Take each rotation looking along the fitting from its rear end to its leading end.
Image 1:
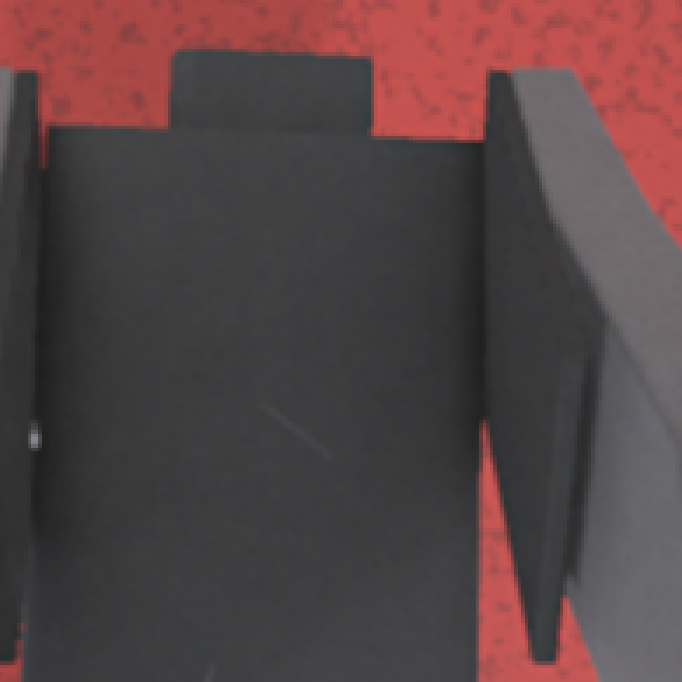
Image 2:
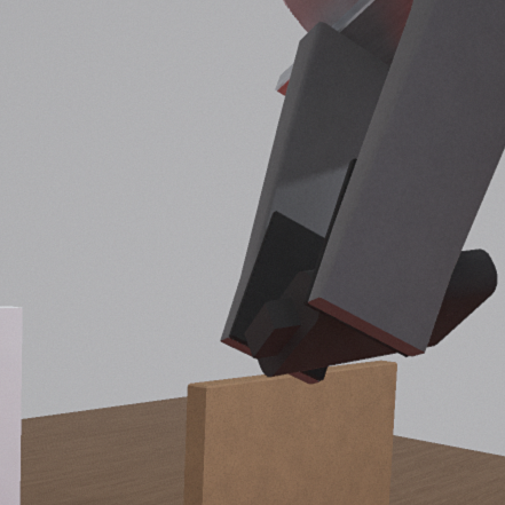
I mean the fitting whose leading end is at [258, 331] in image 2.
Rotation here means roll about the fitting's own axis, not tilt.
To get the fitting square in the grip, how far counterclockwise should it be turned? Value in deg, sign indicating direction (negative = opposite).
17

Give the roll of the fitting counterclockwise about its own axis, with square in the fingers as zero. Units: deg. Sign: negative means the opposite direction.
-17
